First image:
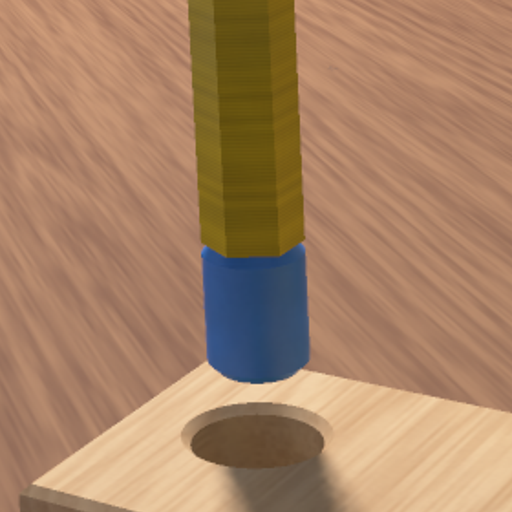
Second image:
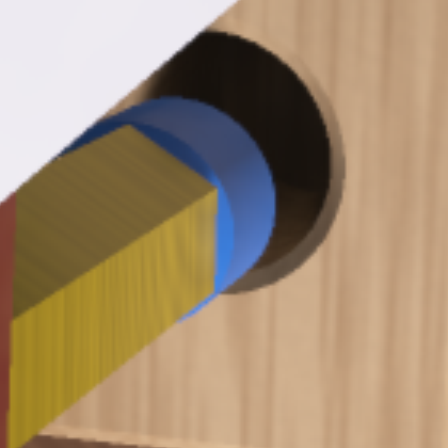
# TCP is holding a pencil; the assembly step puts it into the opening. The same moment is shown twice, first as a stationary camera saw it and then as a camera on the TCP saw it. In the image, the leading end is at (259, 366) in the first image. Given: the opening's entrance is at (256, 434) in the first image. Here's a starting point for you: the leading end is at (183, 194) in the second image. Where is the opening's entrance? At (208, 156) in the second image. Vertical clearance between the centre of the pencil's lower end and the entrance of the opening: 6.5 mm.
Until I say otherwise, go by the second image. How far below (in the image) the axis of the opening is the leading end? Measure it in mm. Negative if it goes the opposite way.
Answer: 1
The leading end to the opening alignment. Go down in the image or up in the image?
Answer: up
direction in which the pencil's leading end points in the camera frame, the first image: [0.06, 0.98, 0.17]
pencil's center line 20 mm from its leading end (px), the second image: (90, 252)
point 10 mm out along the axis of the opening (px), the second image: (167, 181)
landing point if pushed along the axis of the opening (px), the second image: (209, 177)
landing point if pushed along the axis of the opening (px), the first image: (261, 429)
